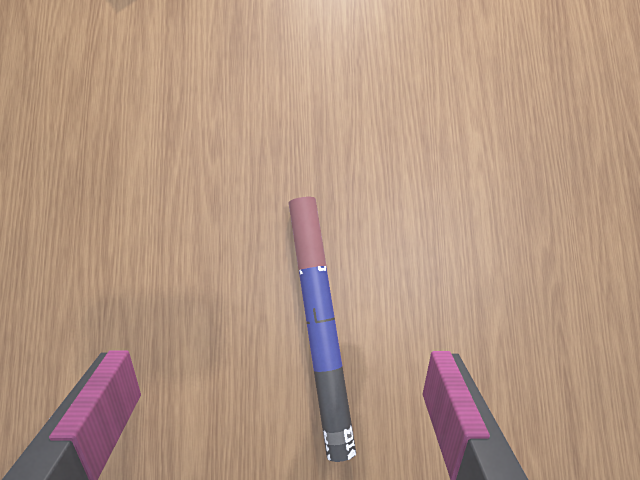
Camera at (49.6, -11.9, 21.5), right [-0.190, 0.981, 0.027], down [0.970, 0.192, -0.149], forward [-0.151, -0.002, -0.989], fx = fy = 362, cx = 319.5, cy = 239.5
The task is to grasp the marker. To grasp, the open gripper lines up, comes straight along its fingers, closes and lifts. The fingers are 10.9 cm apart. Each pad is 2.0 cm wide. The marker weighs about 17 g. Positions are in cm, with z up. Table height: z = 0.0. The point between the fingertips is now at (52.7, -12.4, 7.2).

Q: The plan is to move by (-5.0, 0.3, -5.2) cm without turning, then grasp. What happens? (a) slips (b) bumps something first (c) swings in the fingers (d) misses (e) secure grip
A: a

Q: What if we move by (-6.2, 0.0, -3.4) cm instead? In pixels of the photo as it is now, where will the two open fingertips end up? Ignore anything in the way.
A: (202, 229) and (422, 232)

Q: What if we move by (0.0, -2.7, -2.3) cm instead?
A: (99, 349) and (349, 350)
